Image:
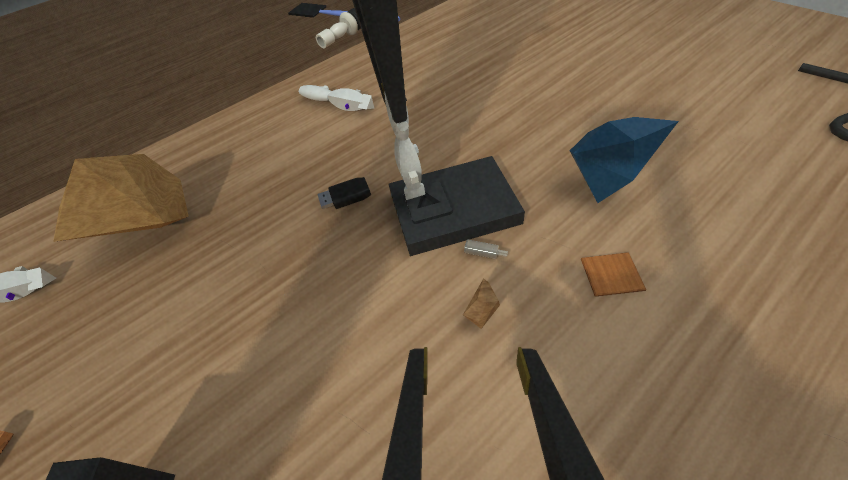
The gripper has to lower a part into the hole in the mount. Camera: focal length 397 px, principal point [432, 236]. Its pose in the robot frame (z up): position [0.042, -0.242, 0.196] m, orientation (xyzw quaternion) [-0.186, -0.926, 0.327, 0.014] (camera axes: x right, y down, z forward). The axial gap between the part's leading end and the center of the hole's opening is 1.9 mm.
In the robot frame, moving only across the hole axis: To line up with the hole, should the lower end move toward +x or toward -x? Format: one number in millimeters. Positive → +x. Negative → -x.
-6.2
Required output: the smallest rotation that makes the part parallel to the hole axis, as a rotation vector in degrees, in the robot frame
[-6, 1, 0]
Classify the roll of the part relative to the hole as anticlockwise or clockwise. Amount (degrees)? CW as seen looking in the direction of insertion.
anticlockwise, 3°
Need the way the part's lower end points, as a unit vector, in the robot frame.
[0.01, 0.11, -0.99]
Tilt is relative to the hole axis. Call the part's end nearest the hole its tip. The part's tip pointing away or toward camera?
toward
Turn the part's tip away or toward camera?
away
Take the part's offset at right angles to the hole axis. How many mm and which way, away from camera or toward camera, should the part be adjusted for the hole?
5.8 mm toward the camera.
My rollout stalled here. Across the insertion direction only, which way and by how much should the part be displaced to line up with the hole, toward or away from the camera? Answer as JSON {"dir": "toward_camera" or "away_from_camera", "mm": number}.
{"dir": "toward_camera", "mm": 5.8}
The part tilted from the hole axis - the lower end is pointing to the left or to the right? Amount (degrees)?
right, 1°
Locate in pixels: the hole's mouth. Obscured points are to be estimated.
[427, 200]
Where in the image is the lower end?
[414, 194]
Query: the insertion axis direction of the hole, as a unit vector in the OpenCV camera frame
[0.10, 0.61, 0.79]
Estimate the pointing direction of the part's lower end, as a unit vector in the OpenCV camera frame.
[0.12, 0.69, 0.71]
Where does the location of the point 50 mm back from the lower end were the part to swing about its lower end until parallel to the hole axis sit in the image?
[402, 133]
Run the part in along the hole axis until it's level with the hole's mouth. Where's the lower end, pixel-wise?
[414, 196]
